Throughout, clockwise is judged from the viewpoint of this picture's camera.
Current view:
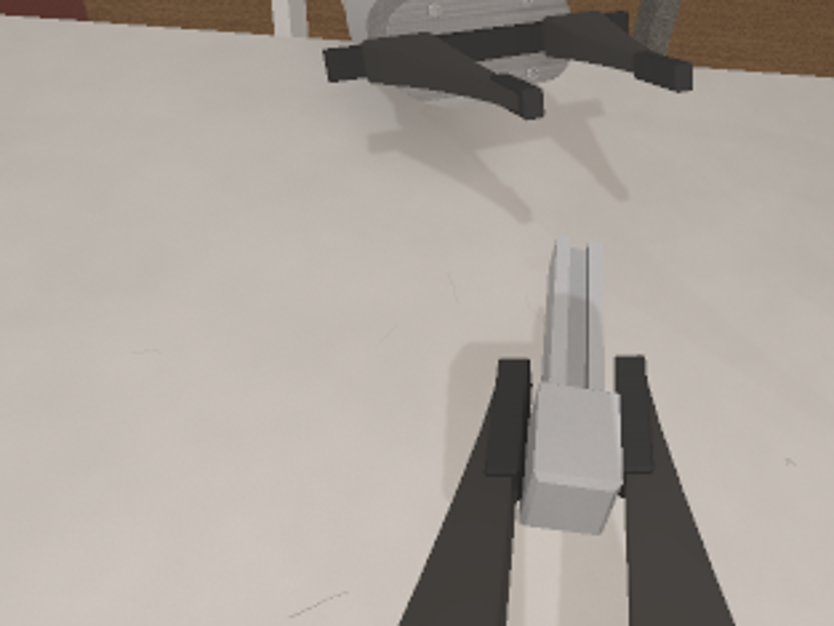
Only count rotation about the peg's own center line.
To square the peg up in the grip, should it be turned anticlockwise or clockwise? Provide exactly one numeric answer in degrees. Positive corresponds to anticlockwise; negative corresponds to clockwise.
14.8
